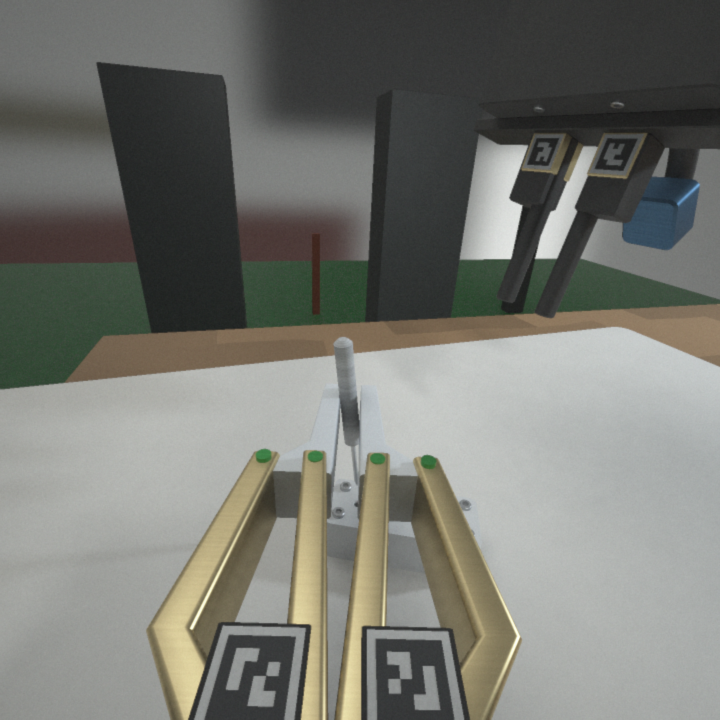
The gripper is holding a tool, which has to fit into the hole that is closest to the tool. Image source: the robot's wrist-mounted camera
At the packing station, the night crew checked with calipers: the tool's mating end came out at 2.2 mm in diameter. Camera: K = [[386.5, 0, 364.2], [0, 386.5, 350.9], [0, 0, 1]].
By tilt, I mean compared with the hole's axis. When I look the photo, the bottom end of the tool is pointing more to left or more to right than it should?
right

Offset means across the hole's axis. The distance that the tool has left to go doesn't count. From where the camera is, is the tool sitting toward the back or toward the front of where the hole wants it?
back

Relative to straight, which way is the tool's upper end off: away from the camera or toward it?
Its upper end is off toward the camera.

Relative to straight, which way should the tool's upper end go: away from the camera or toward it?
Its upper end should go away from the camera.
